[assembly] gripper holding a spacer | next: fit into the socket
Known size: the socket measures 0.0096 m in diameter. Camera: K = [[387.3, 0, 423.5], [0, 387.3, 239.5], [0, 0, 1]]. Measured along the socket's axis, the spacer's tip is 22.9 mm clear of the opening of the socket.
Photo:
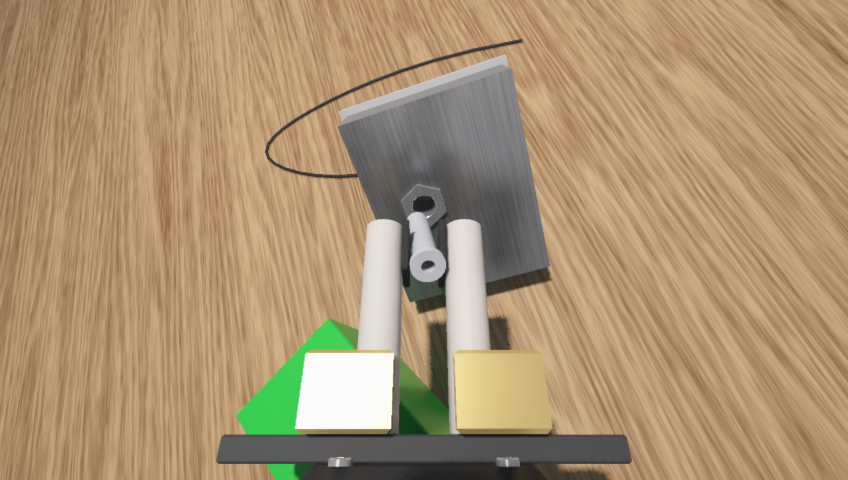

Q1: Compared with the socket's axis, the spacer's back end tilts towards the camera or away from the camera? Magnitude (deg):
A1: 2° towards
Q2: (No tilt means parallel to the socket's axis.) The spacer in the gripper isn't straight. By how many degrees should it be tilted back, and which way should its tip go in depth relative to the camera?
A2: 2°, tip toward the camera
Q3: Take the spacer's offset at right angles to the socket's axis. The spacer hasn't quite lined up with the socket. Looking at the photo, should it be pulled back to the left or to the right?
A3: It should be pulled back to the right.
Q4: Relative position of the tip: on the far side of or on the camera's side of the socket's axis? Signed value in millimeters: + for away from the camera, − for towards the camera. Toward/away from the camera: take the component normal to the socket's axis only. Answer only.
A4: -3.7
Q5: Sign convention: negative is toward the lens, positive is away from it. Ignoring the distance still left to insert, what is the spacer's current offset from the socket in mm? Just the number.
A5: -3.7
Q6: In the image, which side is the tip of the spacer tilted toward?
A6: Left
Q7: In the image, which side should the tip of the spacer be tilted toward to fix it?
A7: Right
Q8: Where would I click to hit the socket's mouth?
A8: (424, 206)
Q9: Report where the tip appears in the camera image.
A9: (417, 222)
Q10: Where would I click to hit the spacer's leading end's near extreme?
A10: (417, 212)
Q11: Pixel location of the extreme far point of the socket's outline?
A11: (423, 217)
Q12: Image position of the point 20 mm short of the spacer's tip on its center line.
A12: (423, 247)
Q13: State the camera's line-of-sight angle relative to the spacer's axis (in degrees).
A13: 23
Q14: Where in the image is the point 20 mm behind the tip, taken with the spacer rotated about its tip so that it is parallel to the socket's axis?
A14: (415, 249)
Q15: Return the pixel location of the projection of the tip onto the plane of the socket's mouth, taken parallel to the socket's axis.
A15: (417, 198)
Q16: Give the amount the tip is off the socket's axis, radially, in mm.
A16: 4.5
